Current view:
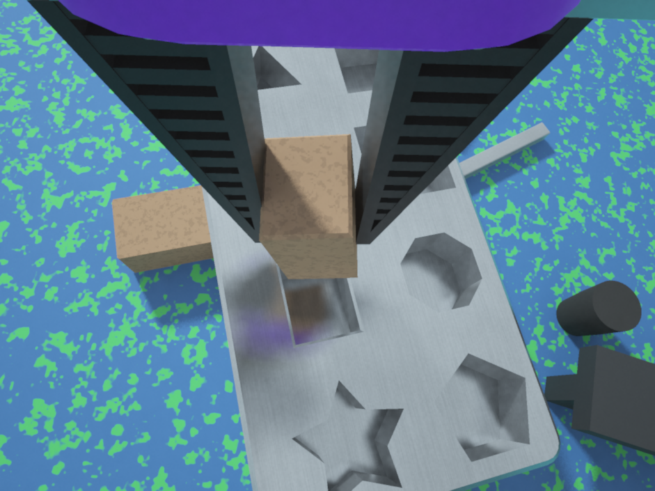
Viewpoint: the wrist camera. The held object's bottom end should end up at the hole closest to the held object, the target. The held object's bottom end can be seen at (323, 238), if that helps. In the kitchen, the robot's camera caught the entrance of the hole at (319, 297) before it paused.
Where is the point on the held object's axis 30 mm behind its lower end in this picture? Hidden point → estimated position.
(311, 200)
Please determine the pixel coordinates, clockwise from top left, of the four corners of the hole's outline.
(278, 265), (341, 253), (360, 329), (295, 344)
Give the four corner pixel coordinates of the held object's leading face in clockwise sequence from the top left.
(293, 203), (353, 200), (354, 275), (291, 277)
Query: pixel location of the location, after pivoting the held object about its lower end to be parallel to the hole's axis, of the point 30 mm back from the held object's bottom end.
(334, 199)
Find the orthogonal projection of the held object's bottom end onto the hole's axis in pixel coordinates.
(325, 282)
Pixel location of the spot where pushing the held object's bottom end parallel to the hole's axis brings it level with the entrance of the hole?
(317, 258)
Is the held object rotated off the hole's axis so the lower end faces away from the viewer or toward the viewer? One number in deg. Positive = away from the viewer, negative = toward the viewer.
4
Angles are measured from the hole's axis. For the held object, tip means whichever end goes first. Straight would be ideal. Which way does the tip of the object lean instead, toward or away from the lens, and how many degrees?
Away from the lens, 4°
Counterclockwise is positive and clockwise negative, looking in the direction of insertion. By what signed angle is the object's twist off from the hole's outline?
-14°
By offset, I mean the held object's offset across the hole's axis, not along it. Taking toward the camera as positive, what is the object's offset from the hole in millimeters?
-13.7 mm
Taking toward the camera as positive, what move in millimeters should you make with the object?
13.7 mm
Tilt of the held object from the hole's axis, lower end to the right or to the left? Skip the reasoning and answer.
Right
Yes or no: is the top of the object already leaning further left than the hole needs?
yes
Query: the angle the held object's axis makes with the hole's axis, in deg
12°
